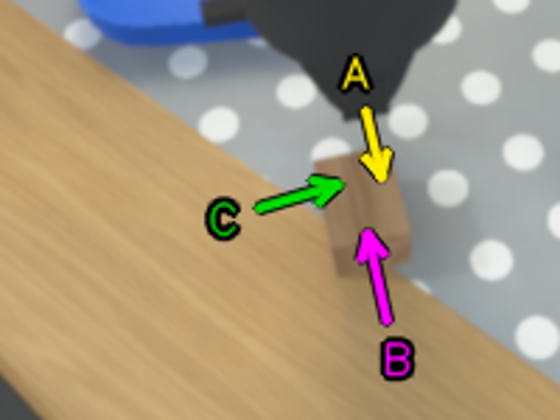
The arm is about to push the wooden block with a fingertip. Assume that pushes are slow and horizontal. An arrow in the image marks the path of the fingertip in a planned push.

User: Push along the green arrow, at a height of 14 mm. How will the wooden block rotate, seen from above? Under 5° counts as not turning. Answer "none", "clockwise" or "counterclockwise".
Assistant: clockwise

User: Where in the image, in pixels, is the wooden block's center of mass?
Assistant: (363, 211)

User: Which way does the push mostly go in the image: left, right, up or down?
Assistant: right

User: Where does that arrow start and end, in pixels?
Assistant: From (259, 208) to (337, 185)
